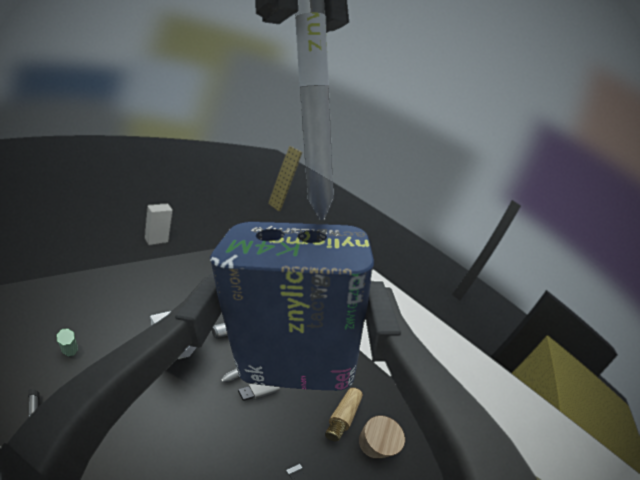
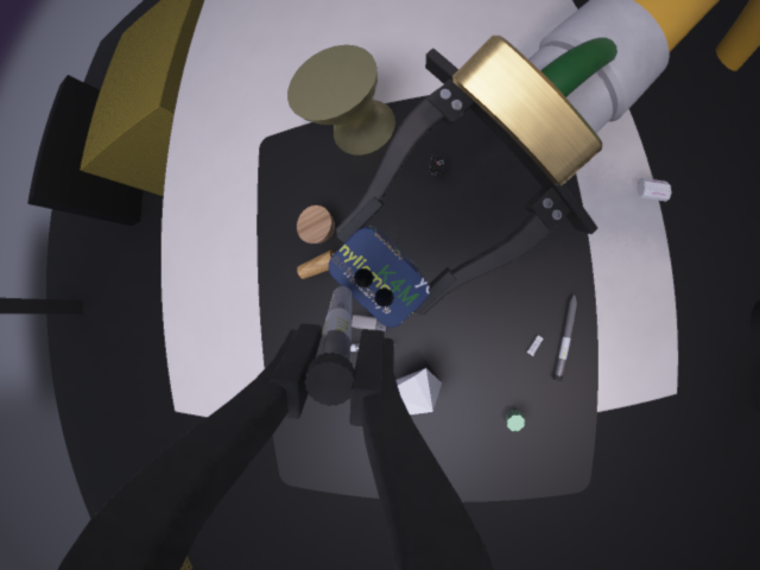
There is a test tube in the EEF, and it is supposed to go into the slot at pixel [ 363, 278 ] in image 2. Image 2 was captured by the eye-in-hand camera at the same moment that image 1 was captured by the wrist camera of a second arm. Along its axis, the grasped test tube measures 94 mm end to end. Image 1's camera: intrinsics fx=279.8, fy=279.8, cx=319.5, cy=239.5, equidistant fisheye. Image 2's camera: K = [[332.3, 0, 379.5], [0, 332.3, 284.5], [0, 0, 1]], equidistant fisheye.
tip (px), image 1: [321, 218]
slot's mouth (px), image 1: [312, 236]
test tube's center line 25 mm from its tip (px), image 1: [317, 150]
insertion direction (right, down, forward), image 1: [-0.02, 0.89, 0.45]
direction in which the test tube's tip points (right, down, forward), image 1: [0.05, 0.86, 0.50]
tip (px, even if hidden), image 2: [343, 291]
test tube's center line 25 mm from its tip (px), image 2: [341, 304]
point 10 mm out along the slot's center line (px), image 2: [362, 281]
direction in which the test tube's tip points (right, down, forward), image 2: [-0.08, -0.20, 0.98]
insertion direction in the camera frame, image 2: [0.02, -0.19, 0.98]
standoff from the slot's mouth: 1.6 mm
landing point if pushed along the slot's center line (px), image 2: [343, 291]
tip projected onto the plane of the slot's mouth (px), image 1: [321, 222]

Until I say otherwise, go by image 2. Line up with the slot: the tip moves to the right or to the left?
right

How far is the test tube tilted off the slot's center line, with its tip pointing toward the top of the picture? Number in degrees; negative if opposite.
0.3

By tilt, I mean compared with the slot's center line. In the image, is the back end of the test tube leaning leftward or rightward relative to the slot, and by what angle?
Rightward, 5.6°

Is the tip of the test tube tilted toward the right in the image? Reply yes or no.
no

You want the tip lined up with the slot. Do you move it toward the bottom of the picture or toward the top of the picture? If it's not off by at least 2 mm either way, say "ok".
up

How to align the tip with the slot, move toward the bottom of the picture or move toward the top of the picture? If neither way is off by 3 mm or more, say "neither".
up

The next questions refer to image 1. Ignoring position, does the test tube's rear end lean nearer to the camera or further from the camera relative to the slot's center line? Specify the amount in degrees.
3.5 deg nearer

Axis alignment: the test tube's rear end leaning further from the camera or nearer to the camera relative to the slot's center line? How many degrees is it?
3.5 deg nearer

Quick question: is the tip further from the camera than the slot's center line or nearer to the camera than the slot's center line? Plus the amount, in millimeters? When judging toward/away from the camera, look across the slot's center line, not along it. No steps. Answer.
11.8 mm further

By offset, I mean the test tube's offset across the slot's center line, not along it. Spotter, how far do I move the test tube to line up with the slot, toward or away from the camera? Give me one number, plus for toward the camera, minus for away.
+11.8 mm
